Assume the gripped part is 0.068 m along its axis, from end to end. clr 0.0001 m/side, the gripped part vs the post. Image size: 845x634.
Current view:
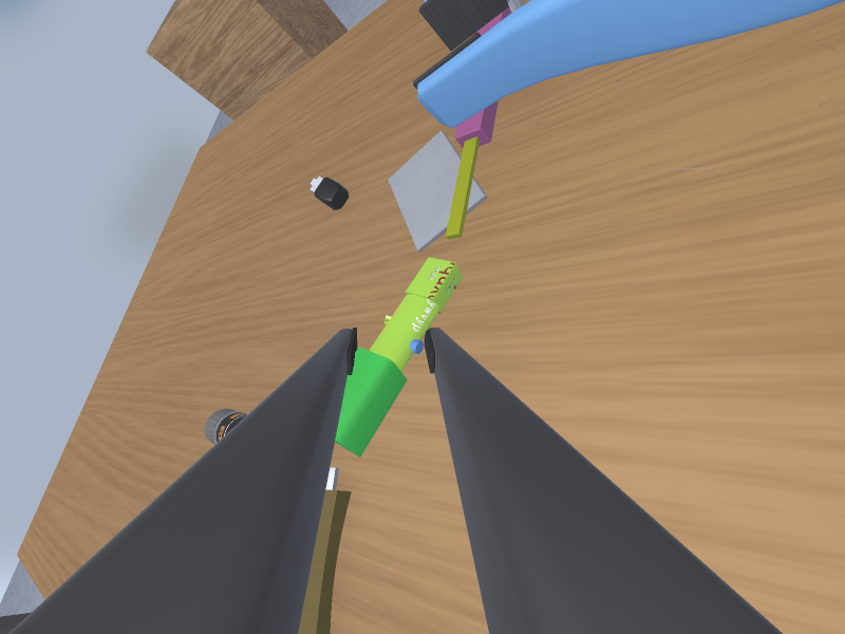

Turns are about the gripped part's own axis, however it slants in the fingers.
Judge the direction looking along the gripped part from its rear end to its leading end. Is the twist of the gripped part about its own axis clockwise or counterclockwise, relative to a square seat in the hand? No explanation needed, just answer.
Counterclockwise
